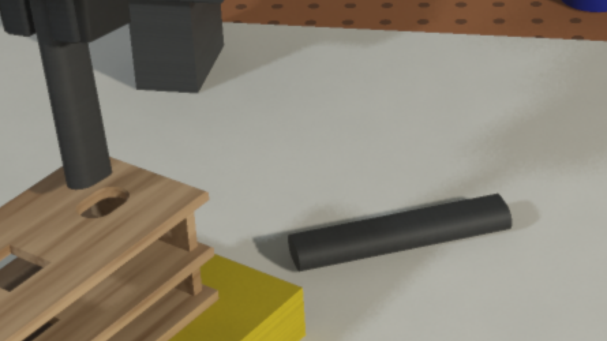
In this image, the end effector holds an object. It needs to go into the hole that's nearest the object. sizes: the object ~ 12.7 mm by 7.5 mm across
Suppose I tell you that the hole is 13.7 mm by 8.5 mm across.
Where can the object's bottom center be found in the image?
[89, 178]
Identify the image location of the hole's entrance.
[102, 202]
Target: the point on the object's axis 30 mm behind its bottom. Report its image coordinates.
[67, 62]
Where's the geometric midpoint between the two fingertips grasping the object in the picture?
[67, 26]
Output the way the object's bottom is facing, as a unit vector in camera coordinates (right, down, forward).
[0.14, 0.93, 0.35]
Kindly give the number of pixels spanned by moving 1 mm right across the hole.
4.2
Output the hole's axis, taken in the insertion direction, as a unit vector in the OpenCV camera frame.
[0.06, 0.88, 0.48]
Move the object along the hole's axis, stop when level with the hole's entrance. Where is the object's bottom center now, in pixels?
[92, 199]
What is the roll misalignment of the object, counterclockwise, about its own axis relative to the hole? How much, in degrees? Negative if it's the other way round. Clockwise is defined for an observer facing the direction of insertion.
0
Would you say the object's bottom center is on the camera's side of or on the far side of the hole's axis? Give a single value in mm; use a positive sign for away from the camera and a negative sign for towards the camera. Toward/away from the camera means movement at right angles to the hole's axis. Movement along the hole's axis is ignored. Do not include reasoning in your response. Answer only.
1.9
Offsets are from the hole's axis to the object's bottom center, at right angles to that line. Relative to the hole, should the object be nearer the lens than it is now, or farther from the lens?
Nearer
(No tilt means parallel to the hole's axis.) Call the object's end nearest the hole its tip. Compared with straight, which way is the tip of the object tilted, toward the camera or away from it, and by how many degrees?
Toward the camera, 8°
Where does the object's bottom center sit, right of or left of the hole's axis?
Left
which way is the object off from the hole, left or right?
left
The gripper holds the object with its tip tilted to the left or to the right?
The tip is tilted to the right.
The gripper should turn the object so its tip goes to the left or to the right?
So the tip goes to the left.
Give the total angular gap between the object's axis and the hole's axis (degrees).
9 deg
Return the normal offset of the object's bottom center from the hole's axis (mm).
3.0 mm
